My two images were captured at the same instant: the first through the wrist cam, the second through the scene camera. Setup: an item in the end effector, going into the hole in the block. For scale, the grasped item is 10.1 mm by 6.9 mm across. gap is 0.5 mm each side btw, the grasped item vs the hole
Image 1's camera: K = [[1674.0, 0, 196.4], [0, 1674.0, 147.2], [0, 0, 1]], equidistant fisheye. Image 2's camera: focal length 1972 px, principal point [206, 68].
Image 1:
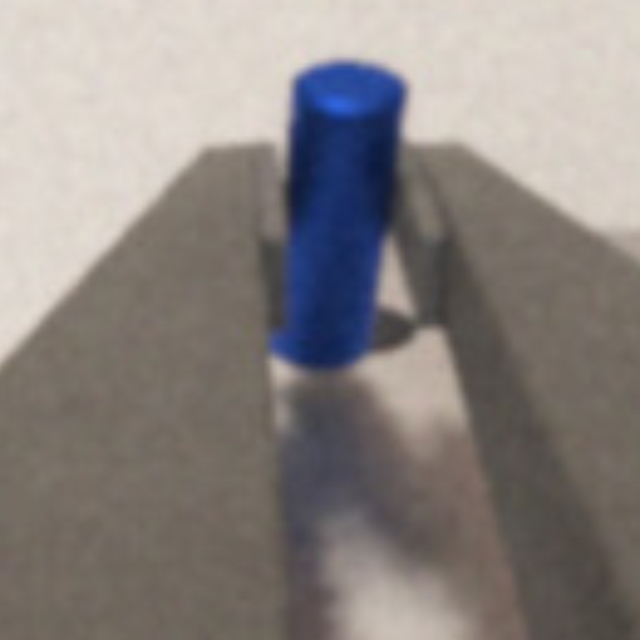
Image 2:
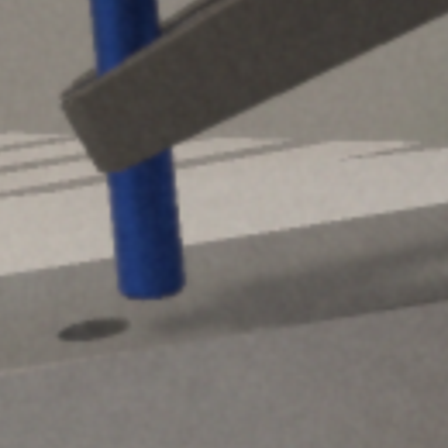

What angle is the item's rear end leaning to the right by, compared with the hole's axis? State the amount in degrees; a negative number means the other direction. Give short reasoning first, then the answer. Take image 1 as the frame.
Leading end at [318, 350]
30 mm back along its center line: [347, 112]
If it were straight, that would be at [328, 100]
The difference has a component of 19.3 px to the right
At about 11.74 px/mm, that's 19.3 / 11.74 = 1.6 mm
Its rear end leans asin(1.6 / 30) = 3° that way, so its leading end points to the left
Answer: +3

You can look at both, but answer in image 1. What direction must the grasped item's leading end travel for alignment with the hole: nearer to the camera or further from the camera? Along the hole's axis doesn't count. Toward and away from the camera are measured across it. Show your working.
Image 1: leading end at [318, 350], hole at [363, 329]
Image 2: leading end at [152, 294], hole at [94, 329]
Let g be the gap along the axis, d the offset away from image 1's camera, and s the offset to the right in image 1
s ≈ -4.3 mm
In image 1 it looks -2.3 mm out along the axis: 0.72 g + 0.7 d + 0.01 s = -2.3
In image 2 it looks 6.3 mm across the axis (right is positive): -0.99 d + 0.1 s = 6.3
Solving: g = 3.5 mm, d = -6.8 mm
Answer: further

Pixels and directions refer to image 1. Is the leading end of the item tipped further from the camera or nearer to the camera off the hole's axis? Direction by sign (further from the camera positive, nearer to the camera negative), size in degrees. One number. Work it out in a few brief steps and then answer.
Leading end at [318, 350]
30 mm back along its center line: [347, 112]
If it were straight, that would be at [328, 100]
The difference has a component of 10.5 px nearer to the camera
At about 6.99 px/mm, that's 10.5 / 6.99 = 1.5 mm
Its rear end leans asin(1.5 / 30) = 3° that way, so its leading end points further from the camera
Answer: +3
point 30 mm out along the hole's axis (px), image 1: [378, 89]
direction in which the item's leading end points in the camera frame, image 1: [-0.03, 0.75, 0.66]
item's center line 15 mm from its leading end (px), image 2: [138, 146]
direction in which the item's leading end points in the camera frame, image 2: [0.10, 0.99, 0.01]
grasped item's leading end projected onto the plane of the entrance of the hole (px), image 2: [158, 328]
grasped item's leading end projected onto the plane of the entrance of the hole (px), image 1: [317, 375]
